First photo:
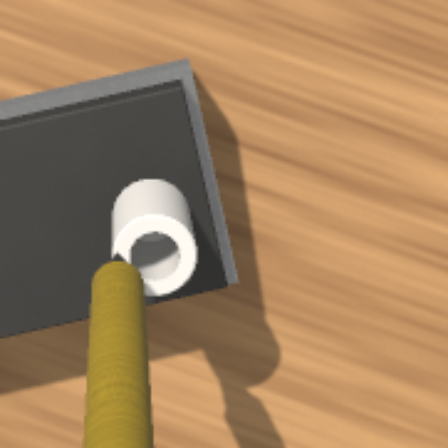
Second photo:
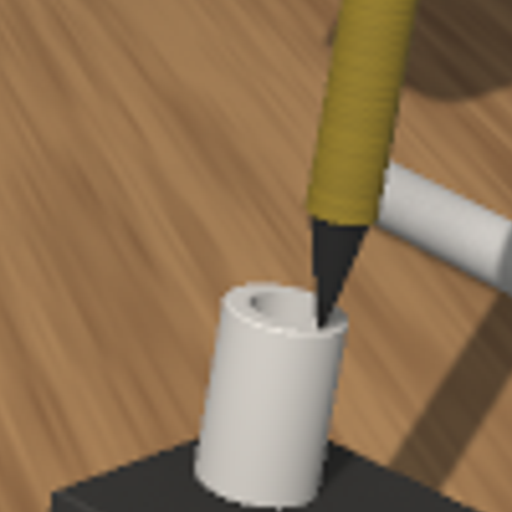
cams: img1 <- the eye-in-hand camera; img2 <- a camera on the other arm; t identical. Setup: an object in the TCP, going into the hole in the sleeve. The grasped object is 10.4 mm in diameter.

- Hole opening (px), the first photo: (154, 256)
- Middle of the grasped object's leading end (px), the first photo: (118, 255)
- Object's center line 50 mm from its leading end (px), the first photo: (118, 359)
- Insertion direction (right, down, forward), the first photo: [-0.03, -0.18, 0.98]
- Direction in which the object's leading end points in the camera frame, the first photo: [-0.03, -0.17, 0.98]
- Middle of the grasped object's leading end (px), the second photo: (320, 328)
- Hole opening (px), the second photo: (286, 307)
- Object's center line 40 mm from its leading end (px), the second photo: (370, 54)
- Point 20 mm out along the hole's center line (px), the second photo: (310, 174)
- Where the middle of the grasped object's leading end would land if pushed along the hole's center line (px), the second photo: (320, 329)
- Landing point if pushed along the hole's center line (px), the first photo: (118, 255)
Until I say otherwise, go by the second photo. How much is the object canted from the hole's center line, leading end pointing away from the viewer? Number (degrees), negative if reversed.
0
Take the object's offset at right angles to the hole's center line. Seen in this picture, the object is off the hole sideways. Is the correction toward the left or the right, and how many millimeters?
Toward the left, 5.2 mm
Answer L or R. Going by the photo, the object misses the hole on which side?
R
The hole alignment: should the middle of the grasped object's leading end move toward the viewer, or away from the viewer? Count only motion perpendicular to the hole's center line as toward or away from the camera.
Away
